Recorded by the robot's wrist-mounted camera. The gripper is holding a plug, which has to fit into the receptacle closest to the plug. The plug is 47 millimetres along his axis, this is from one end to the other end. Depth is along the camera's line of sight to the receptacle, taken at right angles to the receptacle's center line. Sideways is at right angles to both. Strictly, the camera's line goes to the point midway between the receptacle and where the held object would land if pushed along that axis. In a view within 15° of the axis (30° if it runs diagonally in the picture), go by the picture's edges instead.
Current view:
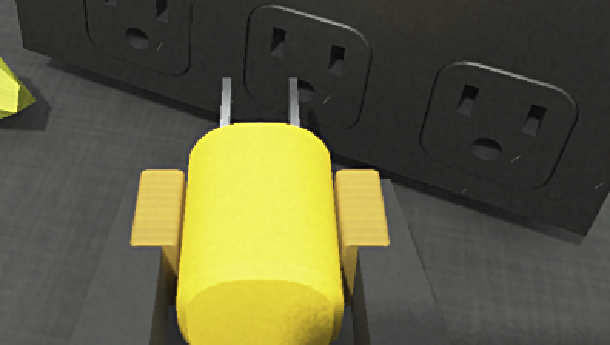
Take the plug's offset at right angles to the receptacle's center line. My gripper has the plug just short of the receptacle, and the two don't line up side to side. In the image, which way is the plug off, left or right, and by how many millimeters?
Left, 4.1 mm
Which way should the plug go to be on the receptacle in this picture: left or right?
right
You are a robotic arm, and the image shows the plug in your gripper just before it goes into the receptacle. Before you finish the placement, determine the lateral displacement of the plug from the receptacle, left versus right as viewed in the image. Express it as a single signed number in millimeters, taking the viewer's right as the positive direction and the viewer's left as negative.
-4.1 mm
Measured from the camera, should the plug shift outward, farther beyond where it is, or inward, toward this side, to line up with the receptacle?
Inward
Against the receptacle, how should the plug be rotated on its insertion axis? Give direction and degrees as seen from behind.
Clockwise 4°
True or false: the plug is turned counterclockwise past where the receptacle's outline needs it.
True
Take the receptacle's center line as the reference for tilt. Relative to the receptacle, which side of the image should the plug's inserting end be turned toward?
Right
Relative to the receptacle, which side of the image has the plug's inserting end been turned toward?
Left
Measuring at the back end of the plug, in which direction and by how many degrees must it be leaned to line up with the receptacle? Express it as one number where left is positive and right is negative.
+21°
